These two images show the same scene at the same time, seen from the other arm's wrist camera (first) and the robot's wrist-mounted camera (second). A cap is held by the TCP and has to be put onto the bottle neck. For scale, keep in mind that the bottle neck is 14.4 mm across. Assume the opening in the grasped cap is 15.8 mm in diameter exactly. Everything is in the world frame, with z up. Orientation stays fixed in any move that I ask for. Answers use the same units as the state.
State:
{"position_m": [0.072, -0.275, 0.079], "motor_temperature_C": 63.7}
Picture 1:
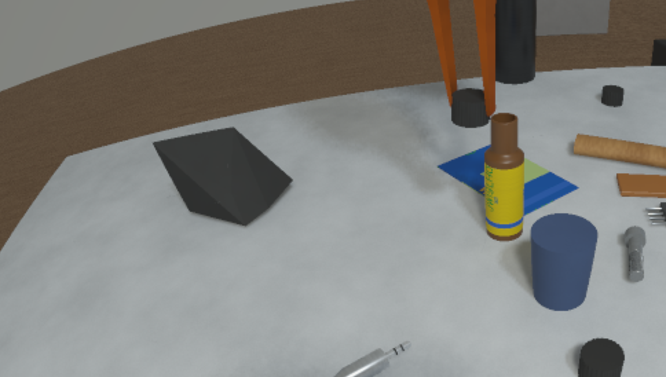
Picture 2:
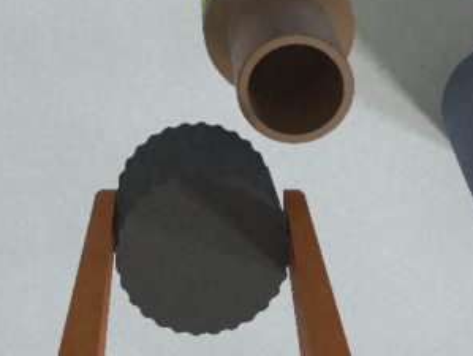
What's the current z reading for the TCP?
0.079 m
